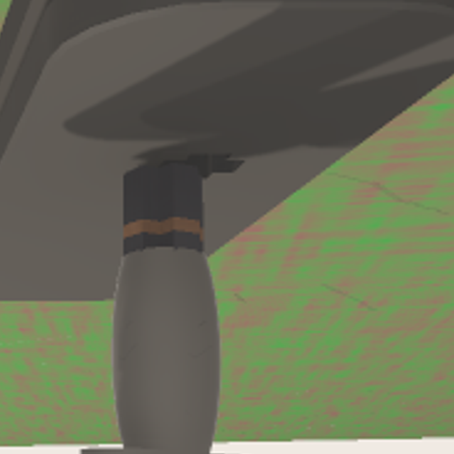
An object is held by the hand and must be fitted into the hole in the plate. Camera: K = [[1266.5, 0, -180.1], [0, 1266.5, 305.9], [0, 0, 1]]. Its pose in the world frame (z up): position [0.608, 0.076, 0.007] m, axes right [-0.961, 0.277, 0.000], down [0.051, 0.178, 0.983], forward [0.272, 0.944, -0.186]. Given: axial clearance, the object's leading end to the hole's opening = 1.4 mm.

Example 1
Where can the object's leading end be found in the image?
x=162, y=173
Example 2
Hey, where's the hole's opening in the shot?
x=198, y=166
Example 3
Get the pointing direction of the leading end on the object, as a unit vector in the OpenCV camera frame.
[0.04, -0.98, 0.19]
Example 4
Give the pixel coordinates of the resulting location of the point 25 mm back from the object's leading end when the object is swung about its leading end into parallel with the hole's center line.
x=176, y=439
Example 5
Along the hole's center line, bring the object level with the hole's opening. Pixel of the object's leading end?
x=162, y=159
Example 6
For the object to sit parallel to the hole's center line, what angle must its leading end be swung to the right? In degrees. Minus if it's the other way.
-2
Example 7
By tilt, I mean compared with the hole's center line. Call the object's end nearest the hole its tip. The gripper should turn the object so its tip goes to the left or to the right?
So the tip goes to the left.
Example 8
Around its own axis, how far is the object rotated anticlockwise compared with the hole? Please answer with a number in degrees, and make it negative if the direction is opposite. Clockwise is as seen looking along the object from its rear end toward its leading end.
-22
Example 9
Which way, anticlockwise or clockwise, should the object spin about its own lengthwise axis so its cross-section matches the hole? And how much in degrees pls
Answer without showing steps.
anticlockwise, 22 degrees
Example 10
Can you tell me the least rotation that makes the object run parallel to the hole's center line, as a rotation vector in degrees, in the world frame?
[-1, -2, 0]
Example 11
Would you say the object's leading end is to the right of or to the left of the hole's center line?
left
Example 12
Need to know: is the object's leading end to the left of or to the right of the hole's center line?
left
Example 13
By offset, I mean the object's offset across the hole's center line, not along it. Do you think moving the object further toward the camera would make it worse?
Yes
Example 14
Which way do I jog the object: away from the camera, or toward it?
away
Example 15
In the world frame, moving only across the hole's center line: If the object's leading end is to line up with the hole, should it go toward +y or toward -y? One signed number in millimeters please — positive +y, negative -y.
3
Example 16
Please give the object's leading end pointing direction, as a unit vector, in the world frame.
[-0.03, 0.01, -1.00]
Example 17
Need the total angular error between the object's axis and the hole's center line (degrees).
2 degrees
